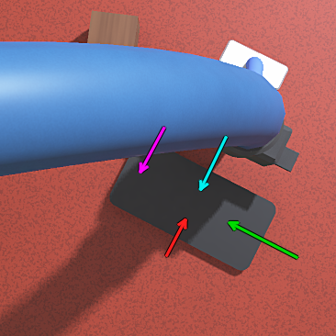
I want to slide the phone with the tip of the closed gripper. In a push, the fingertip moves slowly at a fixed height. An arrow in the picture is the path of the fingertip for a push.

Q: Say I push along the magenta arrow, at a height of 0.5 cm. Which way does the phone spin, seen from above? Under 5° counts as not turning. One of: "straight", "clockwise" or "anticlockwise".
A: anticlockwise
